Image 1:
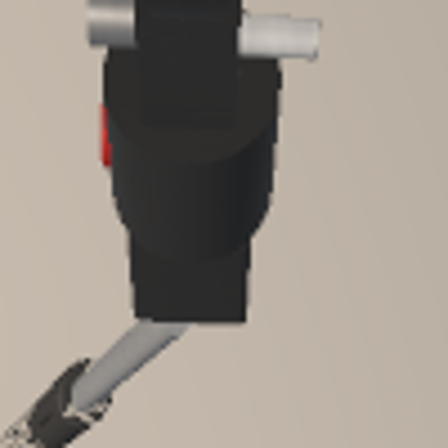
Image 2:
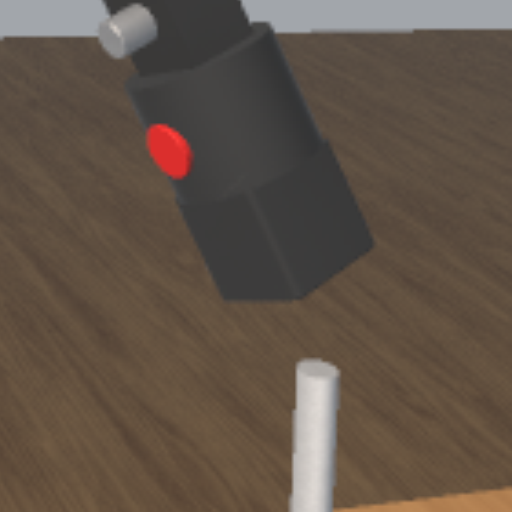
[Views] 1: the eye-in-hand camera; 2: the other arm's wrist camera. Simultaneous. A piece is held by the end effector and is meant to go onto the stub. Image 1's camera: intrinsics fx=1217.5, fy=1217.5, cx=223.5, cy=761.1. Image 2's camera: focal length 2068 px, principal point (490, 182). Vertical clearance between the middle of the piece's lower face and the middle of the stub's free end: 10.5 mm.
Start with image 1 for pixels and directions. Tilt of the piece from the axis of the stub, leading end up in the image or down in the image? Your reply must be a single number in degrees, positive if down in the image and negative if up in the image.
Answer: 18
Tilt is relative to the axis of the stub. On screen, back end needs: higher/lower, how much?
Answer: Lower, 18°
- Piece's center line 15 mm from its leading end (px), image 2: (238, 144)
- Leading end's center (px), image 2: (299, 273)
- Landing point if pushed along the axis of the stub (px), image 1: (161, 296)
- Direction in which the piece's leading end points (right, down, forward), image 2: [0.38, 0.88, 0.28]
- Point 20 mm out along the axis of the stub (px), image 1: (246, 250)
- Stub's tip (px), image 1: (180, 309)
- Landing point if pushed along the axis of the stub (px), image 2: (295, 371)
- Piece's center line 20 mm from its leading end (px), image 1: (192, 121)
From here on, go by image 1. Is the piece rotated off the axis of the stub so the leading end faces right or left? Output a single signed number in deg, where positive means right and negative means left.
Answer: 19
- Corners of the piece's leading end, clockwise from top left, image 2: (220, 302), (299, 247), (379, 244), (299, 302)
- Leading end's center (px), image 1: (193, 266)
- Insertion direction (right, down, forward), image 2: [-0.06, 0.97, 0.24]
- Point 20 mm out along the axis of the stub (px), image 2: (326, 183)
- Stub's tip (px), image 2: (318, 369)
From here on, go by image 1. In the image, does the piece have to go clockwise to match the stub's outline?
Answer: Yes.
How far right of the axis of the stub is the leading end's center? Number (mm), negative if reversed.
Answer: -2.2
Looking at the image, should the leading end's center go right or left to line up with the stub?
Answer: Right
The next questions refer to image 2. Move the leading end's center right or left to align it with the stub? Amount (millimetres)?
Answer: 2.3 mm right
